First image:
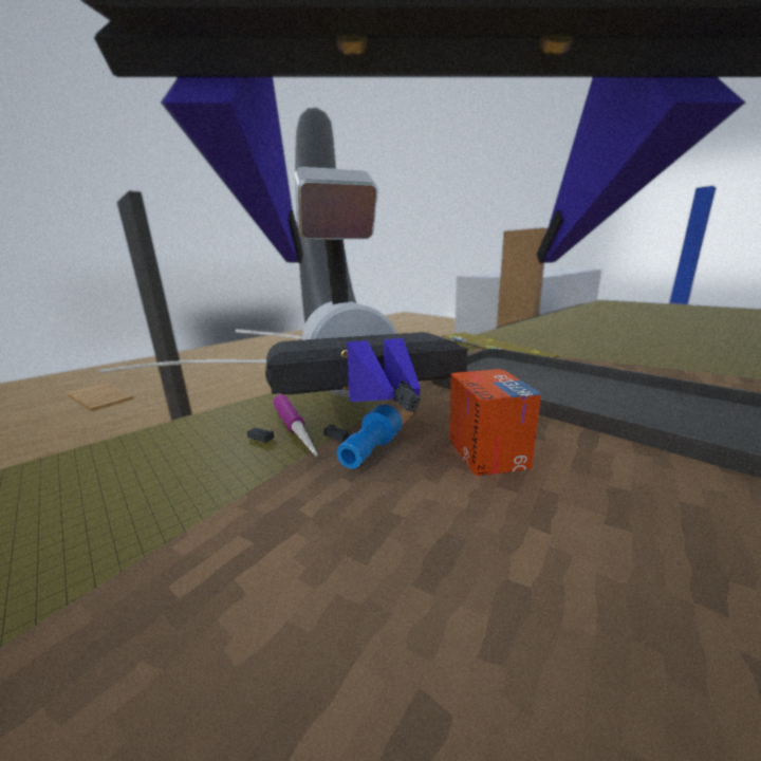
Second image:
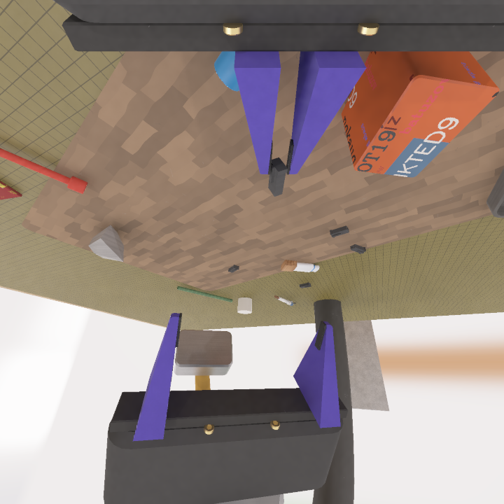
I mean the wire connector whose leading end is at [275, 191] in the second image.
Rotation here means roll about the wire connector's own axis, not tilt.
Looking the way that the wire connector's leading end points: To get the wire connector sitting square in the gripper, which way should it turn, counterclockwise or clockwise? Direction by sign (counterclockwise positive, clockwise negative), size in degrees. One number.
-25
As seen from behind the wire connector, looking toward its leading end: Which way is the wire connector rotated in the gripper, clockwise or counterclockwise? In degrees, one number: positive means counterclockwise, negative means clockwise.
+25
